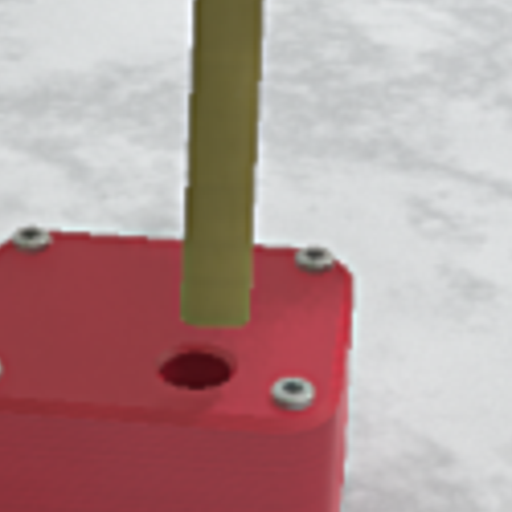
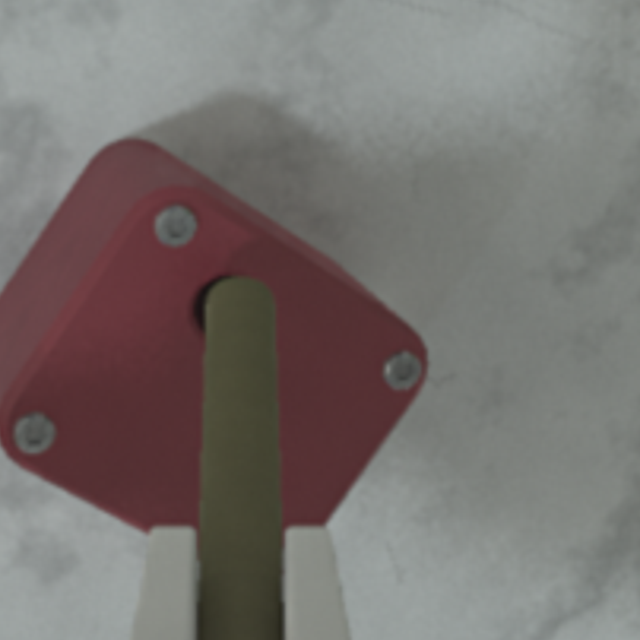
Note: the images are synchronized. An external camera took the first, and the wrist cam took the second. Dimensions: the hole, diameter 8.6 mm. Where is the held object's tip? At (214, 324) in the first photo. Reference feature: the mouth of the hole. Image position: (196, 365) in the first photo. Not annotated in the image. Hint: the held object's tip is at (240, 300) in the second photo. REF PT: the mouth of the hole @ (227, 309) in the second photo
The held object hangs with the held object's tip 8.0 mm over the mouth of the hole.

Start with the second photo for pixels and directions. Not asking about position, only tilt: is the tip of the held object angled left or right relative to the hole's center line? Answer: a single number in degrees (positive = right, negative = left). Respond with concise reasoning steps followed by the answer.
Tip at (240, 300)
30 mm back along its center line: (240, 482)
If it were straight, that would be at (317, 390)
The difference has a component of 68.0 px left
At about 9.5 px/mm, that's 68.0 / 9.5 = 7.2 mm
Its tail end leans asin(7.2 / 30) = 14° that way, so its tip points right
Answer: +14
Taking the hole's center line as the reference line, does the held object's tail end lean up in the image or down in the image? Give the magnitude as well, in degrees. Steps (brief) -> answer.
Tip at (240, 300)
30 mm back along its center line: (240, 482)
If it were straight, that would be at (317, 390)
The difference has a component of 96.6 px down in the image
At about 9.09 px/mm, that's 96.6 / 9.09 = 10.6 mm
Its tail end leans asin(10.6 / 30) = 21° that way, so its tip points up in the image
Answer: 21 degrees down
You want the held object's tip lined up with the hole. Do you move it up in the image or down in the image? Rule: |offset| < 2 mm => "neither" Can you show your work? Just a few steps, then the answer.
Tip at (240, 300), hole at (227, 309)
Gap along the axis ≈ 8.0 mm
Pushed straight in, it lands at (224, 281)
Its miss has a component of 28.3 px up in the image
Scale that way ≈ 7.51 px/mm
Offset = 28.3 / 7.51 = 3.8 mm
Answer: Down
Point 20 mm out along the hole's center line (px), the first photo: (196, 223)
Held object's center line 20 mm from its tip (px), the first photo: (222, 154)
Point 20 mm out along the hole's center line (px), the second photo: (271, 363)
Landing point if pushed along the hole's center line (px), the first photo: (213, 380)
